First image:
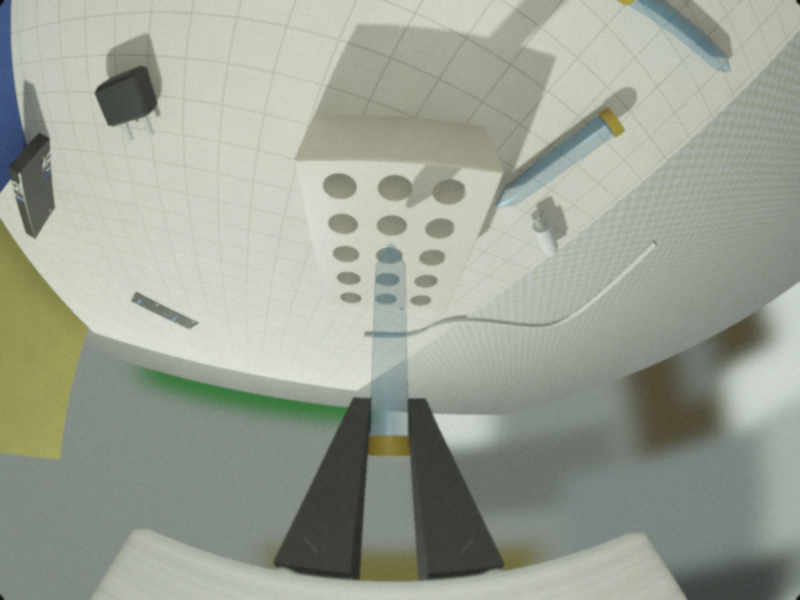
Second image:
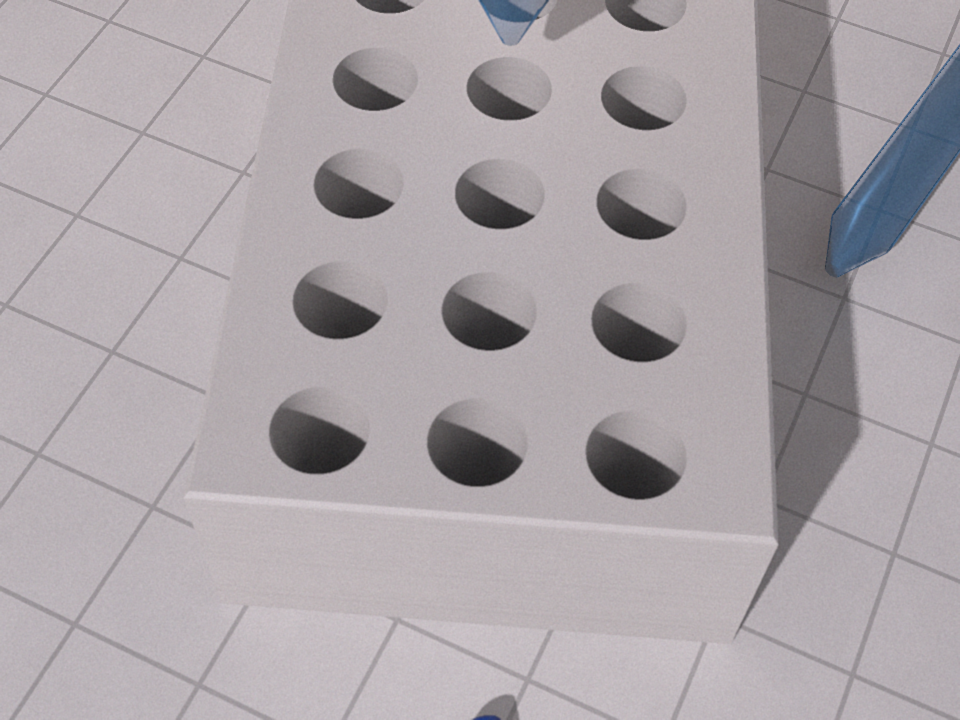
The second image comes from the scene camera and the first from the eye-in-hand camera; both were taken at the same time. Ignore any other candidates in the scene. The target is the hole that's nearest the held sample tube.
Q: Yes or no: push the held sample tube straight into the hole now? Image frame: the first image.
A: Yes. It's lined up and straight, so guide it straight in.
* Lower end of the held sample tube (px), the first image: (391, 245)
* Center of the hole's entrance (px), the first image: (391, 225)
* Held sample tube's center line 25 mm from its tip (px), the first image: (390, 287)
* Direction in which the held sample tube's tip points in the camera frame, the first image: [0.00, -0.87, 0.50]
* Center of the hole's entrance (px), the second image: (509, 88)
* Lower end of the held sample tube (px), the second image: (510, 38)
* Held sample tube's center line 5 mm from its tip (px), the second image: (511, 18)
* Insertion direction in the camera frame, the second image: [-0.02, 0.53, 0.85]
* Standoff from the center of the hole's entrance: 13 mm
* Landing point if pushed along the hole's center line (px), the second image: (508, 89)
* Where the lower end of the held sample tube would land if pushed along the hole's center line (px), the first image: (391, 226)
